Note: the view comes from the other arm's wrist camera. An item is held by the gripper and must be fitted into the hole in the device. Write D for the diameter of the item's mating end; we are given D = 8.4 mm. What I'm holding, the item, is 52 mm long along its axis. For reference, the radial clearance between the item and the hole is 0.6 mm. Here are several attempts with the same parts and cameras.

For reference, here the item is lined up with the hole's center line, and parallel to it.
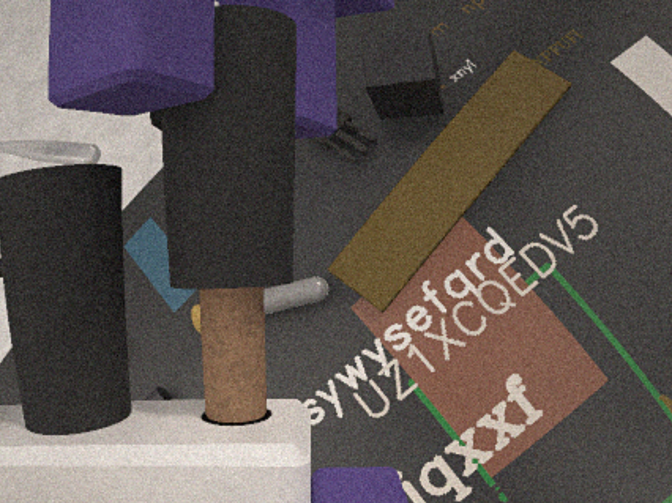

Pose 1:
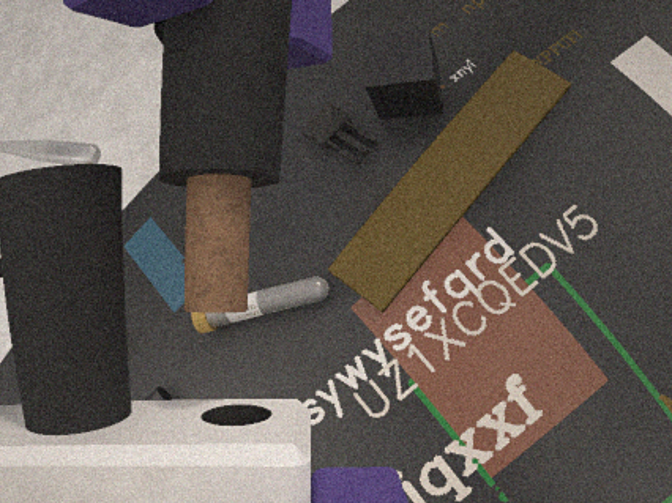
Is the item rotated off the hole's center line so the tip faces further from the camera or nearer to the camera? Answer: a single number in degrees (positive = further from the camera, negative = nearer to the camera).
-4.1
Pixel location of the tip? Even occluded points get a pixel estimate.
[215, 311]
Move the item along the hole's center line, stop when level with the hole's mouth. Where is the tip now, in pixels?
[220, 412]

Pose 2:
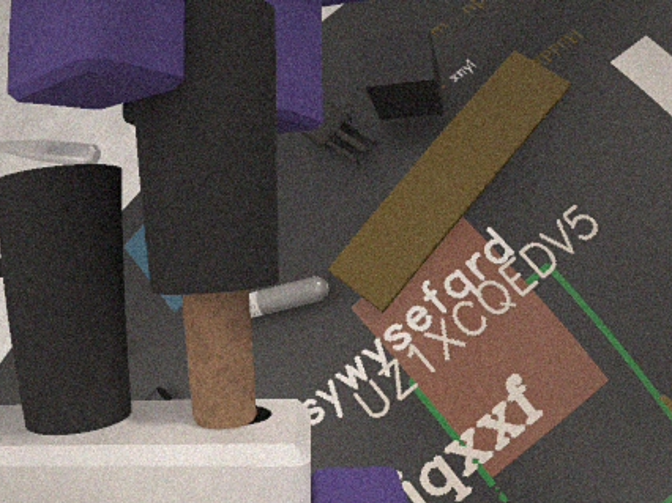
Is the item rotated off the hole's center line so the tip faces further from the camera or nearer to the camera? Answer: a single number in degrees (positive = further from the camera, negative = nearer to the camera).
2.5
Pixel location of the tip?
[224, 418]
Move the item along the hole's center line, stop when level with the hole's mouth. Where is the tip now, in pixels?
[225, 420]

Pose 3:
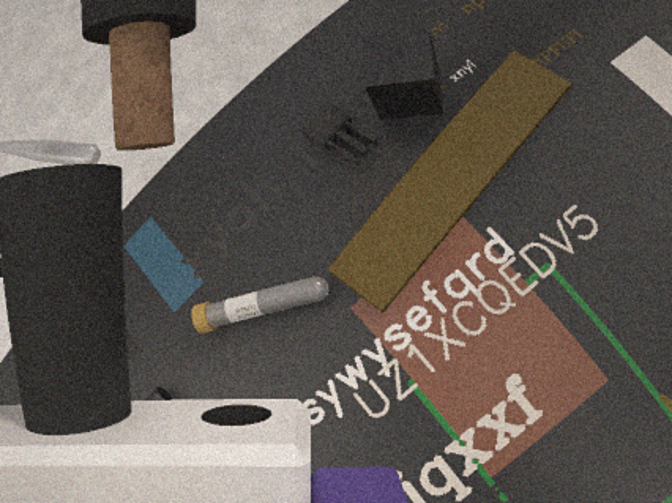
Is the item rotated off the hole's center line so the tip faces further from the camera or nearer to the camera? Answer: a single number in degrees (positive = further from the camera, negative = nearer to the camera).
4.1
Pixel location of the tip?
[145, 146]
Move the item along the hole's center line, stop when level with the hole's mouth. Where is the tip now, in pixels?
[158, 403]

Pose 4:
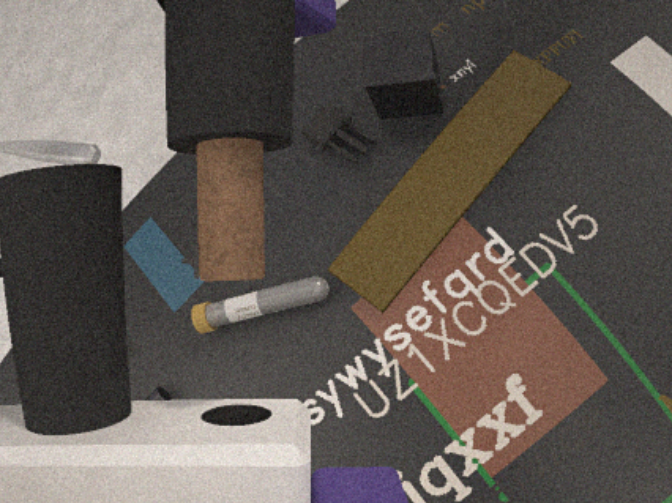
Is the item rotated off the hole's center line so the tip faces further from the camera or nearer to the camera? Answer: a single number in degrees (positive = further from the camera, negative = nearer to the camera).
-1.9
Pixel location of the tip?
[232, 279]
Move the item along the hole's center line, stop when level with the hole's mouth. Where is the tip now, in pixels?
[237, 415]

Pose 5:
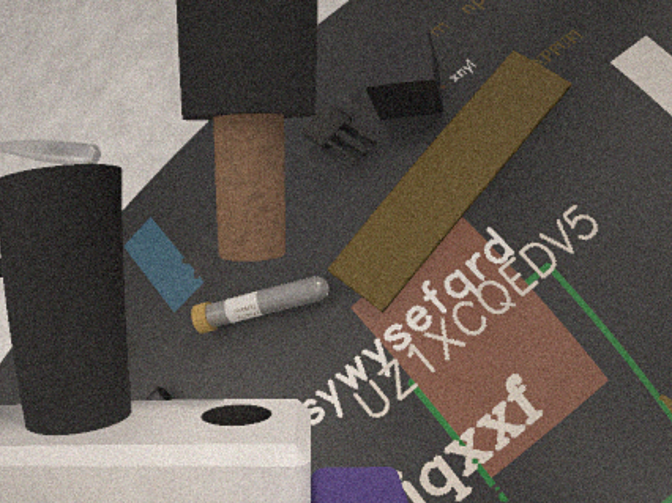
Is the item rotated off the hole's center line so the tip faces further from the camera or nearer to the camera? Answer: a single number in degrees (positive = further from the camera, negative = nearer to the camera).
8.4
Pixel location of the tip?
[252, 255]
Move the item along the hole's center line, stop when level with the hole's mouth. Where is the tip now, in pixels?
[256, 416]

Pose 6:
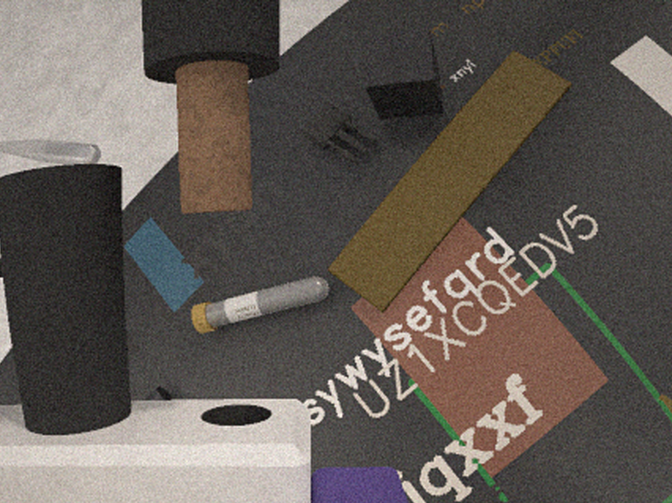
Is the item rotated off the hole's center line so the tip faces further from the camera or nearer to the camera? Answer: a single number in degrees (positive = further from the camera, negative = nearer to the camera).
1.7
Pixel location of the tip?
[216, 211]
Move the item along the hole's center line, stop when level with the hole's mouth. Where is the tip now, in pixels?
[225, 426]

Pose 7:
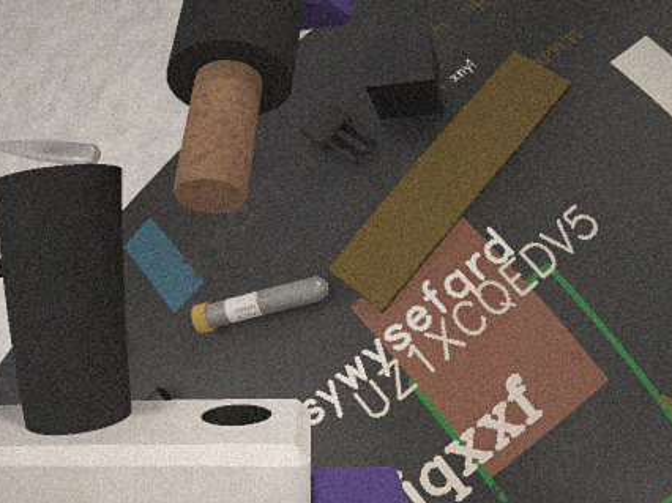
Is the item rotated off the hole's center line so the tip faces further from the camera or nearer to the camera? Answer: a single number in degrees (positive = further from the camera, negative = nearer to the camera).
-25.5
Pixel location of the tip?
[209, 197]
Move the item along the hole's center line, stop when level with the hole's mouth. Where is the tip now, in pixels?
[219, 436]
